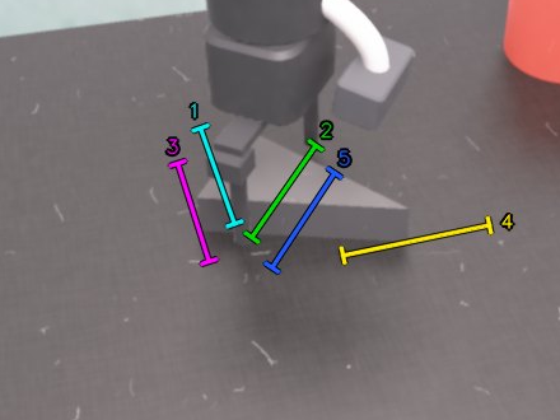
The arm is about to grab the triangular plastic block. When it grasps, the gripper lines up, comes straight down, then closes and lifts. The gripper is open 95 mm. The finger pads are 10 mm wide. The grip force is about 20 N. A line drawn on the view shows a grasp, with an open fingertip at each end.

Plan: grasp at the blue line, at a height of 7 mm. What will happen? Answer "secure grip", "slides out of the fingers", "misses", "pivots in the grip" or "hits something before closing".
secure grip
